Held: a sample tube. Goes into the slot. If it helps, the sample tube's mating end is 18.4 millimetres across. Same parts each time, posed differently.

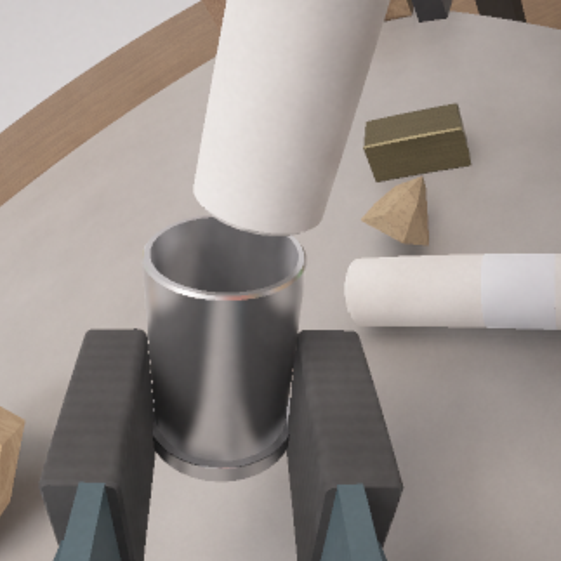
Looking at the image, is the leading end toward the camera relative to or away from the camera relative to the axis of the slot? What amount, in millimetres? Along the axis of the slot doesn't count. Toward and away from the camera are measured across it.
1.4 mm away
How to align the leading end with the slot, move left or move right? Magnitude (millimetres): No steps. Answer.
4.5 mm left
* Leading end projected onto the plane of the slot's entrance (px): (255, 247)

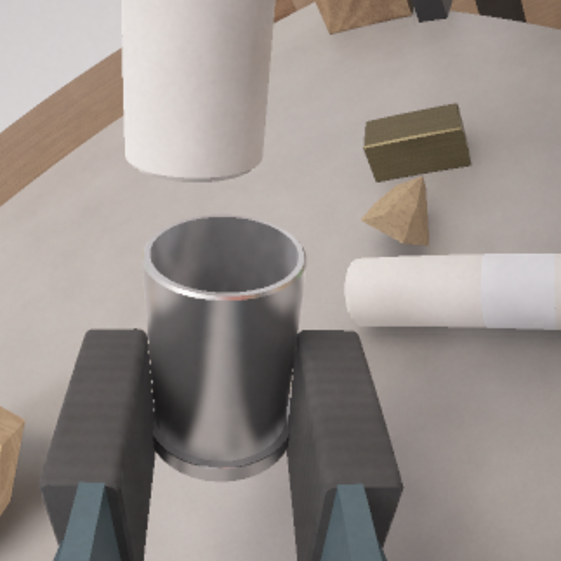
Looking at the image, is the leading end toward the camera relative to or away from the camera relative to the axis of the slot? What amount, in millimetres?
1.9 mm away
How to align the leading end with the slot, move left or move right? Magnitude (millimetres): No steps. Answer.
4.3 mm right
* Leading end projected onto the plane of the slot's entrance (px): (194, 244)

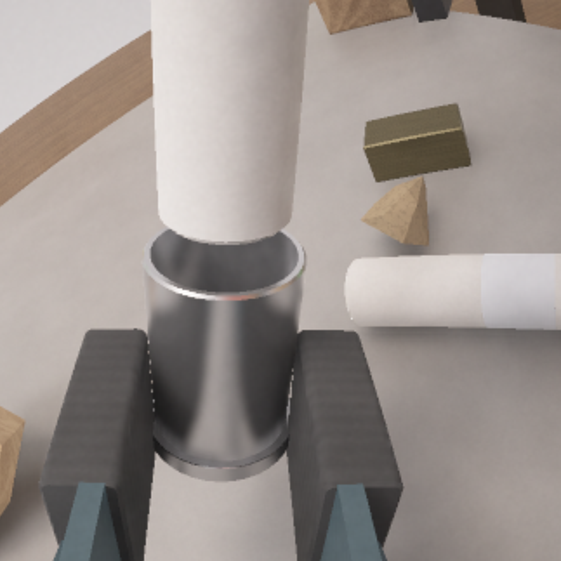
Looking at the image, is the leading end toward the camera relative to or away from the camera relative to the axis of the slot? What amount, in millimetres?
0.0 mm
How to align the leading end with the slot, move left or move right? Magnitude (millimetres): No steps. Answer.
0.0 mm
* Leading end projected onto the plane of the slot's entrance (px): (224, 250)
